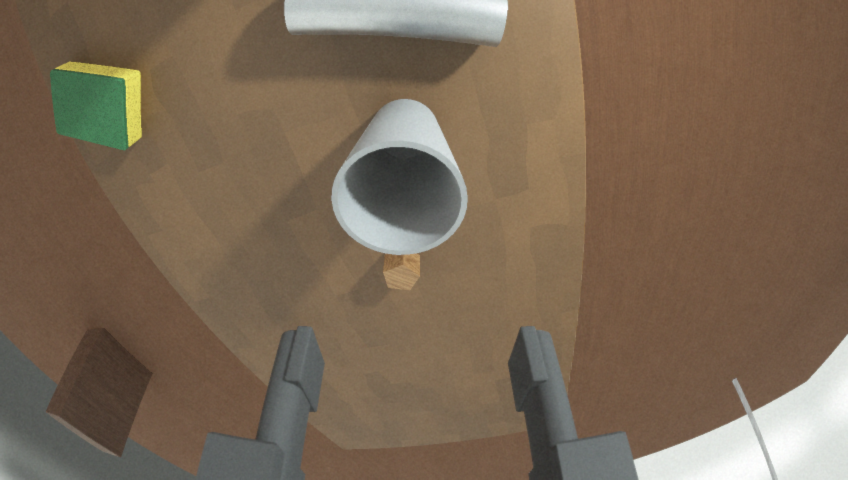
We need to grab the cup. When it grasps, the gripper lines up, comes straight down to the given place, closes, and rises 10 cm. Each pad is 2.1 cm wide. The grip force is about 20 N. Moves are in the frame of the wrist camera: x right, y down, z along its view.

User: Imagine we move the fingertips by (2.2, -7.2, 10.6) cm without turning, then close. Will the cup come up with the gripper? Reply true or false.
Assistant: true

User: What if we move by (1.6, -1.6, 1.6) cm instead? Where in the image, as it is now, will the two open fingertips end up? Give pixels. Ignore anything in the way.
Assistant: (368, 297) and (543, 295)

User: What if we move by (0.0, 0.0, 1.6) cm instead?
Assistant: (330, 334) and (503, 334)
